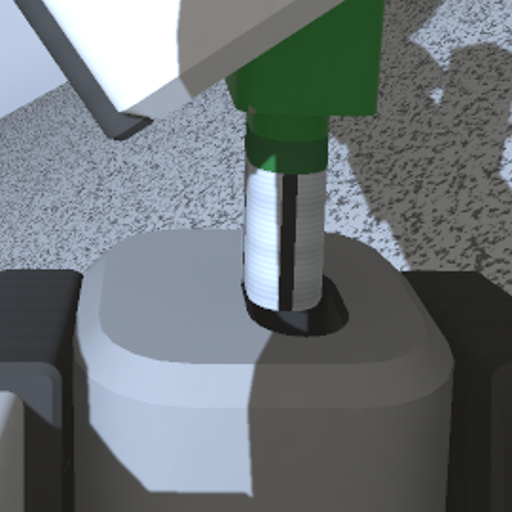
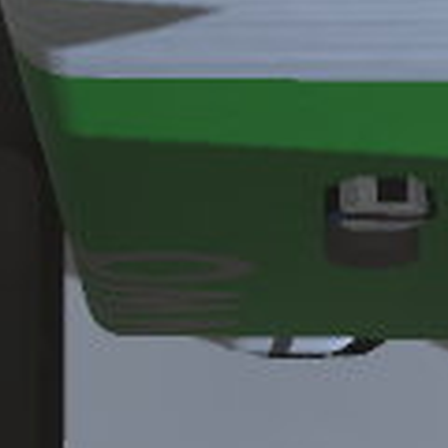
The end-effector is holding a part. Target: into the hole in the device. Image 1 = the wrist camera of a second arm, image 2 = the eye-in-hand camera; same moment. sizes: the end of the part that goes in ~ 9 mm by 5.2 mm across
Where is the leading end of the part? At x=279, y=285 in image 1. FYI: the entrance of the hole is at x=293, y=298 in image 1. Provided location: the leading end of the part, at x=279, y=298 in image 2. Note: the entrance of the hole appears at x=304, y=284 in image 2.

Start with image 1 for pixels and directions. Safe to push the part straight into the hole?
Not yet. Tilt the part's back end 2° toward the camera, pivoting on its tip. Move the part 1.0 mm right and 1.2 mm toward the camera. Then guide it straight in.

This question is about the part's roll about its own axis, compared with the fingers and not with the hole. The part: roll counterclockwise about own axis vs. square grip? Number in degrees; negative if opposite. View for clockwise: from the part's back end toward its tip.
0

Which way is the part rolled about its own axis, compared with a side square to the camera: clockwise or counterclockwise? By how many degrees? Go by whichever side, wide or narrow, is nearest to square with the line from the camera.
8° counterclockwise
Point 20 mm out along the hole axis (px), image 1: x=301, y=15
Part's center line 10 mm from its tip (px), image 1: x=284, y=148
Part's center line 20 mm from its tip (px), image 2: x=311, y=204
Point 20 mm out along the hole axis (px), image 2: x=360, y=196
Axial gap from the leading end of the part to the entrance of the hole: 0.3 mm
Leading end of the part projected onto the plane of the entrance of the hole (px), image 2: x=278, y=300
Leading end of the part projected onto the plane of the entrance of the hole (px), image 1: x=279, y=289

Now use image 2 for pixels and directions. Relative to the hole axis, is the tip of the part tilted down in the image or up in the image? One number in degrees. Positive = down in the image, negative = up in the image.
1

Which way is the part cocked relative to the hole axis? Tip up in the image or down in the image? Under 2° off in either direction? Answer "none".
none

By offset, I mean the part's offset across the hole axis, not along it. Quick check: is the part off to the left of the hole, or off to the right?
It's off to the left.

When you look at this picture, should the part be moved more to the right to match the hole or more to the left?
right
